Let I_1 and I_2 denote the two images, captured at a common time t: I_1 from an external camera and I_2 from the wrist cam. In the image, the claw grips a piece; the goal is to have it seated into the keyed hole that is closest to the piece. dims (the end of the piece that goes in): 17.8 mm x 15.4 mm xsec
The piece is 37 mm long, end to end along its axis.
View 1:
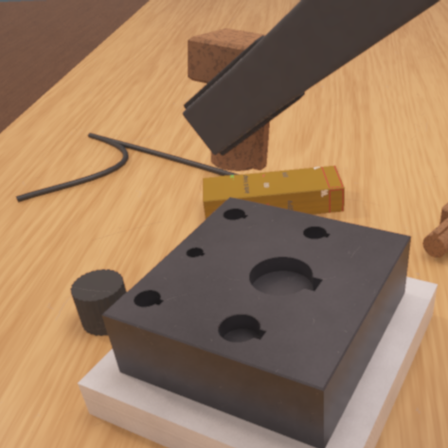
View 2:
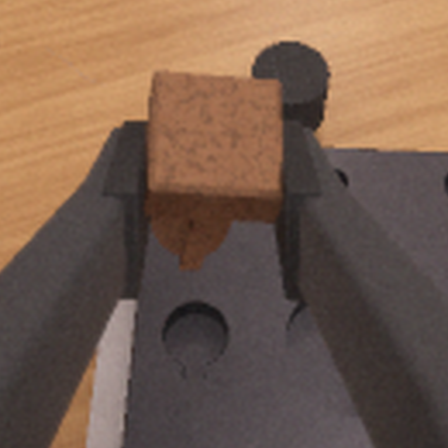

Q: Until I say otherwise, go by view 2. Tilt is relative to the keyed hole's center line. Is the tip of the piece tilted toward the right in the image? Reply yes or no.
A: no
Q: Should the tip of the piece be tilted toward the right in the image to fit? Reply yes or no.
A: yes
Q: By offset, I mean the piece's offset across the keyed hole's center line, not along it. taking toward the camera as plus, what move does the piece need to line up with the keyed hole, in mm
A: -5.8 mm
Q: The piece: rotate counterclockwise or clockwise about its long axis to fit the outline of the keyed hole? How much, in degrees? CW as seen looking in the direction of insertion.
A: clockwise, 3 deg
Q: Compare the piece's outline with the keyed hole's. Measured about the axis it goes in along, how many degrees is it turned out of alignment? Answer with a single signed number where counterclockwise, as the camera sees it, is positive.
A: +3 degrees
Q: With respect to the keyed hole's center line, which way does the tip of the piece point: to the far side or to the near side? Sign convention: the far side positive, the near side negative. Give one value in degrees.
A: 5
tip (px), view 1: (234, 162)
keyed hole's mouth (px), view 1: (239, 327)
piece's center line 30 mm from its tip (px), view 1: (239, 63)
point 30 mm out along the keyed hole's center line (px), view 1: (232, 266)
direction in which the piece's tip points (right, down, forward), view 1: [-0.08, 0.84, 0.54]
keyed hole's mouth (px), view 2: (195, 333)
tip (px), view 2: (189, 219)
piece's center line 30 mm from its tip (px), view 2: (211, 149)
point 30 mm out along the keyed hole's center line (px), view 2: (194, 283)
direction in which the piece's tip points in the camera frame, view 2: [-0.14, 0.59, 0.80]
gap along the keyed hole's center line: 72.7 mm
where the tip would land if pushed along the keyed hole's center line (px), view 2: (195, 355)
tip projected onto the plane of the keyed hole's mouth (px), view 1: (252, 331)
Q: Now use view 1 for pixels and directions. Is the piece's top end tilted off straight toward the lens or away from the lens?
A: Away from the lens, 5 degrees.
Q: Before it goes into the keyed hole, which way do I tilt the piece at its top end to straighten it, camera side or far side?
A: Camera side
